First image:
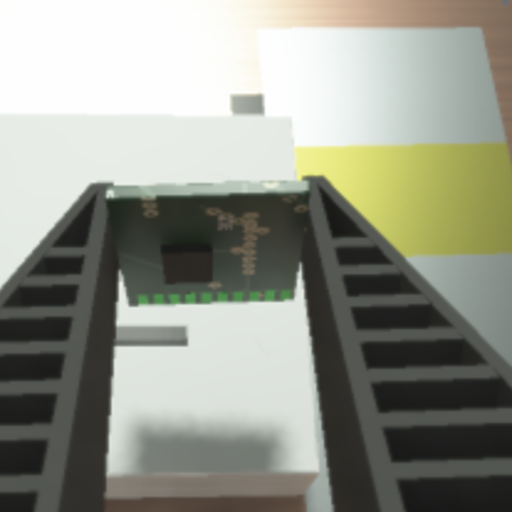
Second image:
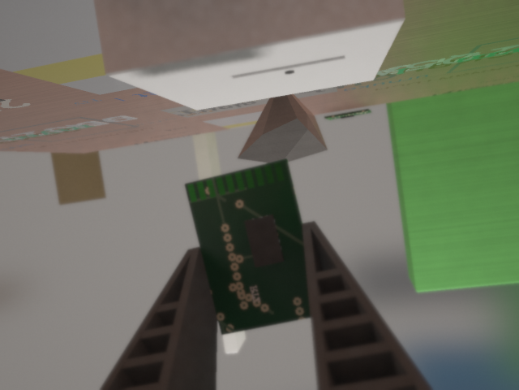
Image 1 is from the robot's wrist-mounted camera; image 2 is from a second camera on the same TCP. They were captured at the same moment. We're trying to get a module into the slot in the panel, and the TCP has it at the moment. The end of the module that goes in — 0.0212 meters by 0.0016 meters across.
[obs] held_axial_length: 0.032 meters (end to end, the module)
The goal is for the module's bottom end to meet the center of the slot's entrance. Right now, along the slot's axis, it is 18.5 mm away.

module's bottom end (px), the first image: (211, 298)
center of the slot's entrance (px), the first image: (108, 336)
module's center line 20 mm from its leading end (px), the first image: (209, 234)
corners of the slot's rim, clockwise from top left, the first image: (29, 326), (187, 326), (187, 345), (29, 345)
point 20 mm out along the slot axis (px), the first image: (109, 284)
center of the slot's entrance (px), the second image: (287, 67)
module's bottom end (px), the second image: (235, 171)
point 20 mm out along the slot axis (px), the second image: (301, 168)
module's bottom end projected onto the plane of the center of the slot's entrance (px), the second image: (221, 77)
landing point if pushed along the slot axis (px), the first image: (200, 344)

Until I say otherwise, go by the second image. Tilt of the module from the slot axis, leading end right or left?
left

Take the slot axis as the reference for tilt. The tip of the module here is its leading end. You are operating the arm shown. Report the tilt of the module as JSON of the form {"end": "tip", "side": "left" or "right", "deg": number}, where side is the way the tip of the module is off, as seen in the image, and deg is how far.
{"end": "tip", "side": "left", "deg": 5}

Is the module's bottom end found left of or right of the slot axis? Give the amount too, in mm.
left, 13.1 mm

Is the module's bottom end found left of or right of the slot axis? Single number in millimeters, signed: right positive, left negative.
-13.1

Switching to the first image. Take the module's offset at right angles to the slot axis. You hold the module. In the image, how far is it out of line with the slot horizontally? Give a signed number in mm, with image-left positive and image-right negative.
-13.1 mm

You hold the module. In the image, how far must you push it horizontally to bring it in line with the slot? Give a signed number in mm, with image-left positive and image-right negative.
+13.1 mm
